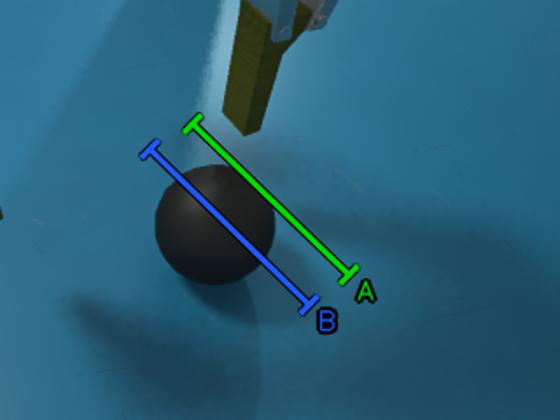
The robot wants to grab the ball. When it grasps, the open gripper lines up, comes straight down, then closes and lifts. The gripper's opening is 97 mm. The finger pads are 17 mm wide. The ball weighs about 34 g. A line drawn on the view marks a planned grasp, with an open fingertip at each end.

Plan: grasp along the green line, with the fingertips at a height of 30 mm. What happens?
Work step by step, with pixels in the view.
Open fingertips: (192, 123) and (349, 274)
Way in: clear.
The fingers overlap it by 12 mm from their tips.
They meet a corner or a slope.
That's too steep for friction to hold.
Answer: It slips out as the fingers close.
